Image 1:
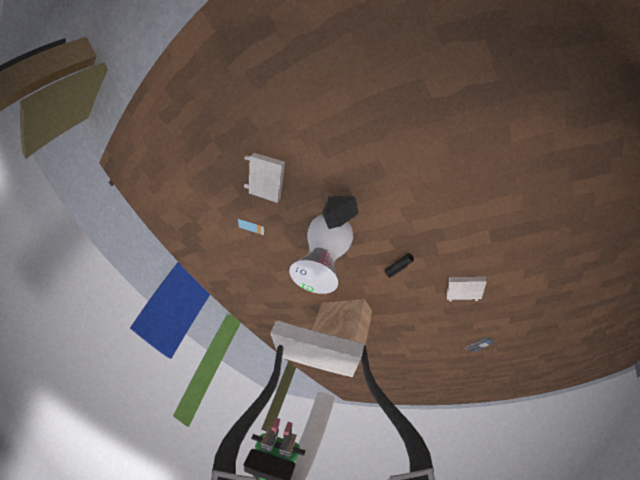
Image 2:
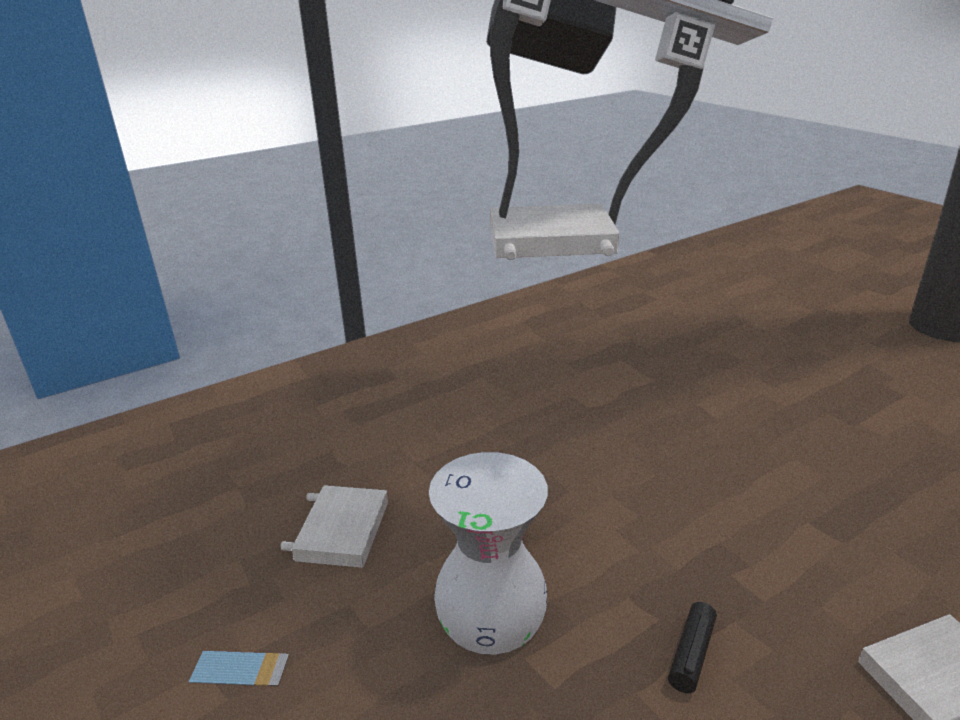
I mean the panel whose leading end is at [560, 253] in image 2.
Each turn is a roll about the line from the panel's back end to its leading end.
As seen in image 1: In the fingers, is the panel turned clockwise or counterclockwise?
Clockwise
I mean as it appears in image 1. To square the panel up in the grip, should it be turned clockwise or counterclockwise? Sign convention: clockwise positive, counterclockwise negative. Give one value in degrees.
-16.7
